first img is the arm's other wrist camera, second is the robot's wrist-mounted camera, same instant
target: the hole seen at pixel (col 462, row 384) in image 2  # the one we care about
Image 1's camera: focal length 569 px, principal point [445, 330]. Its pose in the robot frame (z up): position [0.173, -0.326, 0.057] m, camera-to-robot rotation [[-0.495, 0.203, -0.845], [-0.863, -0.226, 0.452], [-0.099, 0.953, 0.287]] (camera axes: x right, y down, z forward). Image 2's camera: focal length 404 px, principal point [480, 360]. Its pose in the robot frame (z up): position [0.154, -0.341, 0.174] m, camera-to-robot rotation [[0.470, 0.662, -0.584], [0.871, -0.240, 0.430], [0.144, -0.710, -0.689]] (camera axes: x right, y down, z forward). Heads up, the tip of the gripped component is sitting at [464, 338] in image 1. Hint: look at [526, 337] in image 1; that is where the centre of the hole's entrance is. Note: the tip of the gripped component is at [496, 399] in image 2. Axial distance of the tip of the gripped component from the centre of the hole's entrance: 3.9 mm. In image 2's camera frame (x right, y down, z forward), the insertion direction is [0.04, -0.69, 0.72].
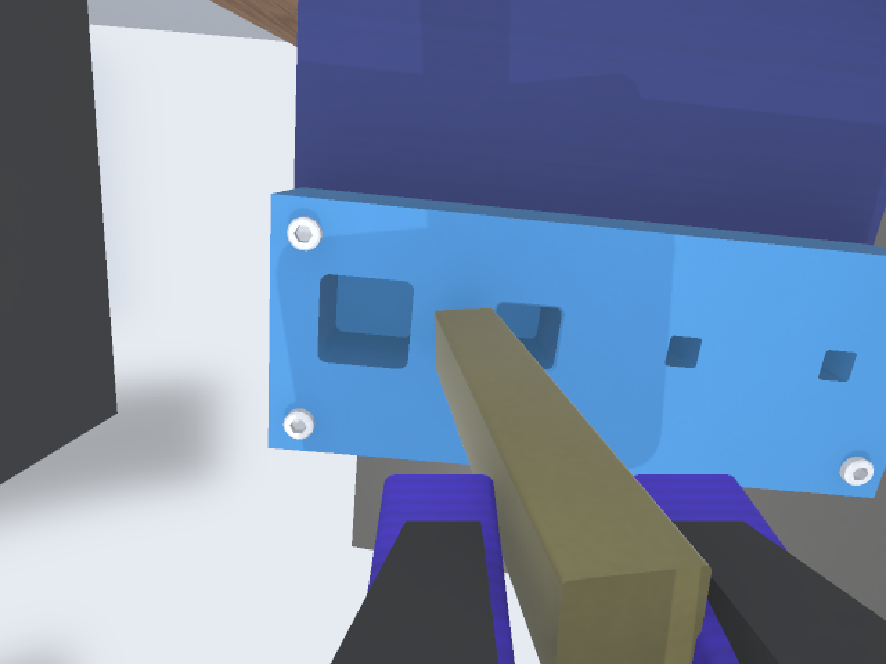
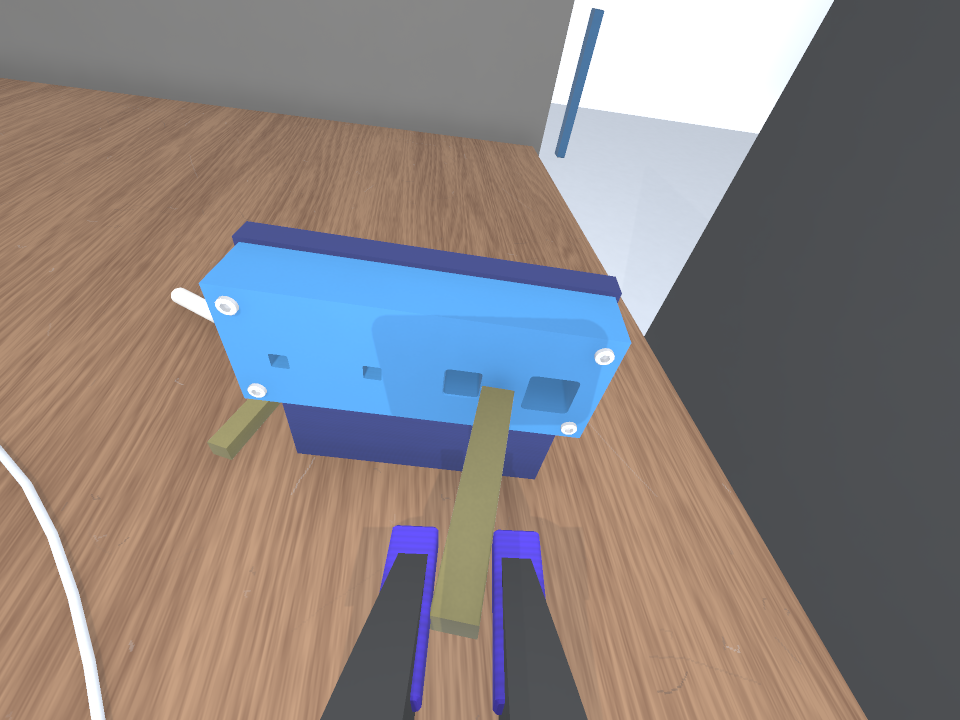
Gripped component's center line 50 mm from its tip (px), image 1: [579, 543]
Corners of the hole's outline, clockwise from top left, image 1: [497, 303], [563, 309], [553, 370], [489, 365]
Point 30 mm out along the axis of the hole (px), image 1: [564, 415]
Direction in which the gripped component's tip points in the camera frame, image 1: [-0.15, -0.30, 0.94]
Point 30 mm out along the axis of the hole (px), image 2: [454, 474]
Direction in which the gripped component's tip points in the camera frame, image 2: [0.17, -0.67, 0.73]
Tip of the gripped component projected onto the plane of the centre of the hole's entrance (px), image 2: [497, 389]
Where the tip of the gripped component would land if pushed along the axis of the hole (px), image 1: [463, 331]
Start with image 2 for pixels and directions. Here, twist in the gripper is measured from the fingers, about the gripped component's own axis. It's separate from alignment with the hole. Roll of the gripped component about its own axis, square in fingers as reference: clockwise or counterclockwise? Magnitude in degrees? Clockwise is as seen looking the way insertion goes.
0°
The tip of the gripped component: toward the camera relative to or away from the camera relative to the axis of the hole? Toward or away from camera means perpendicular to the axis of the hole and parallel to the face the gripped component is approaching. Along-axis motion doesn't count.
Away
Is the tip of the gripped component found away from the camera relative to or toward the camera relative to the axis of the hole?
Away
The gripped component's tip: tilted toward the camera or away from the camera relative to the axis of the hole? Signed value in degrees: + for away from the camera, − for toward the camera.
1
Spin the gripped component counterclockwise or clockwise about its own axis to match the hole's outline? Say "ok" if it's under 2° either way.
Clockwise
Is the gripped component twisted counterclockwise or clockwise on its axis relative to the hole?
Counterclockwise
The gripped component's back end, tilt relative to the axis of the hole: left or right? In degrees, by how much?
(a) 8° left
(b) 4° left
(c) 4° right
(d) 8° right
a
